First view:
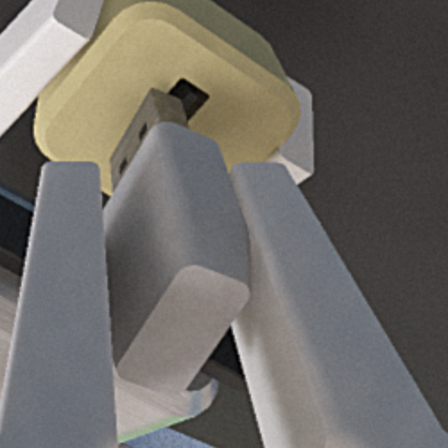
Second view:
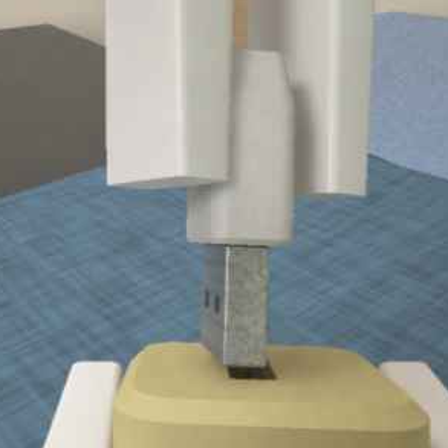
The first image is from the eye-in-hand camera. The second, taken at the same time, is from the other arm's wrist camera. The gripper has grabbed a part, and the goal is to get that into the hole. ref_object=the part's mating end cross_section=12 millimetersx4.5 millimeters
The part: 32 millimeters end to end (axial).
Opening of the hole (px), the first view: (166,119)
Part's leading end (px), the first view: (144,129)
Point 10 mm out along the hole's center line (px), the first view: (174,166)
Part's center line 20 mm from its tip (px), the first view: (164,237)
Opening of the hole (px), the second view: (248,364)
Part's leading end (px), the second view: (230,355)
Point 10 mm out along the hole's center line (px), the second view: (249,274)
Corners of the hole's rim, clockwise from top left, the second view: (223,351), (263,353), (278,380), (229,378)
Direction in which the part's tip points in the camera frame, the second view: [-0.04, 0.99, -0.11]
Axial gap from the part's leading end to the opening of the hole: 1.5 mm
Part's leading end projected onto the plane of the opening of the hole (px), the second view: (230,369)
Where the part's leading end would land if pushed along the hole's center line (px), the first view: (143,123)
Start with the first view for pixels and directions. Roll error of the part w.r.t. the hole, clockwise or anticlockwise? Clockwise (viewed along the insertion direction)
Anticlockwise
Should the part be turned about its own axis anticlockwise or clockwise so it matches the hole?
Clockwise
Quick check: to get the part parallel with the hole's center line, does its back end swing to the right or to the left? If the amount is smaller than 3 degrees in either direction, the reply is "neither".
neither
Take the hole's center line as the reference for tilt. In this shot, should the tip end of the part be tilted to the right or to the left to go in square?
It should be tilted to the right.
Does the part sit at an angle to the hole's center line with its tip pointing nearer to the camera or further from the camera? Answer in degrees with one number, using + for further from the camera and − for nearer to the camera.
1
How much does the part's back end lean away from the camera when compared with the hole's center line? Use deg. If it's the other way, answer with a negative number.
-1
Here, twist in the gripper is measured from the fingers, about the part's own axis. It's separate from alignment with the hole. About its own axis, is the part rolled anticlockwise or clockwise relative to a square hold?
Clockwise
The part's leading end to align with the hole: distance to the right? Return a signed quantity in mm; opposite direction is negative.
3.1
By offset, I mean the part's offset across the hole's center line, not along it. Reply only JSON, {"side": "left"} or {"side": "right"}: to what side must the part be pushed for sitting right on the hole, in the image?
{"side": "right"}
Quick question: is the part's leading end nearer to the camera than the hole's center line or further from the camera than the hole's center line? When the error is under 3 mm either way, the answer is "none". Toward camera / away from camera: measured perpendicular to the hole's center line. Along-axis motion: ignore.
none
